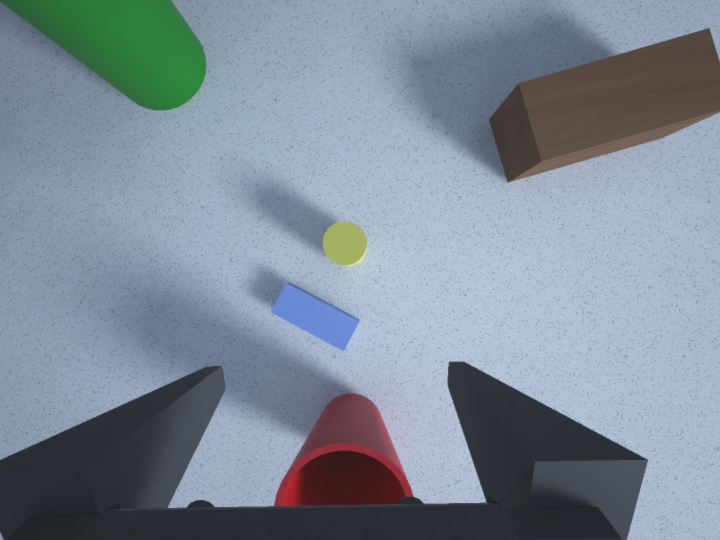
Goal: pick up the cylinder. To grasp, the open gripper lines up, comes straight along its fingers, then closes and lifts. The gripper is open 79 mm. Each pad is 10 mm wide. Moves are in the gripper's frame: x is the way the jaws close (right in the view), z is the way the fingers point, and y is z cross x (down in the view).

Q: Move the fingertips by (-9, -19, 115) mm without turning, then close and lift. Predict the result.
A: It's held firmly, and lifts cleanly.

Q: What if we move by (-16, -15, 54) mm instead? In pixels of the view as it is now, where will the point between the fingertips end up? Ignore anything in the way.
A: (312, 287)

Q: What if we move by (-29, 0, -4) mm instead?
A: (249, 384)

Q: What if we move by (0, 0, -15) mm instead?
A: (332, 403)

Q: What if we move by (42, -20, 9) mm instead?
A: (450, 308)
